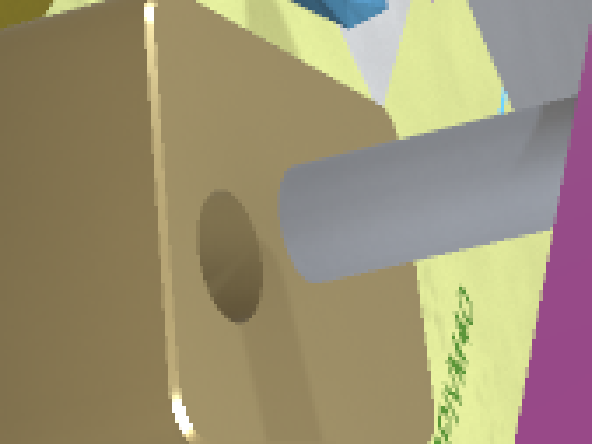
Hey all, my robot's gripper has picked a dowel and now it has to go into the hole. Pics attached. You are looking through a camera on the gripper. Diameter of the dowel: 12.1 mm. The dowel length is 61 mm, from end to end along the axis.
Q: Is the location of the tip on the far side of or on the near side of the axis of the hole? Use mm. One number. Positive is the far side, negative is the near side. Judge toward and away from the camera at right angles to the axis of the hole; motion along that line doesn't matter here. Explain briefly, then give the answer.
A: Tip at [306, 223], hole at [231, 255]
Gap along the axis ≈ 6.6 mm
Pushed straight in, it lands at [247, 238]
Its miss has a component of 19.2 px to the far side
Scale that way ≈ 4.5 px/mm
Offset = 19.2 / 4.5 = 4.3 mm
Answer: 4.3

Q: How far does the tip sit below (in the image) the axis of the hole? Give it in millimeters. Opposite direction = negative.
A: -1.3
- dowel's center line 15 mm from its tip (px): [443, 191]
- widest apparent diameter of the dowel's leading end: 119 px
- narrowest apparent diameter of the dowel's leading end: 51 px
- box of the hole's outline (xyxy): [197, 190, 262, 323]
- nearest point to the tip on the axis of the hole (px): [292, 241]
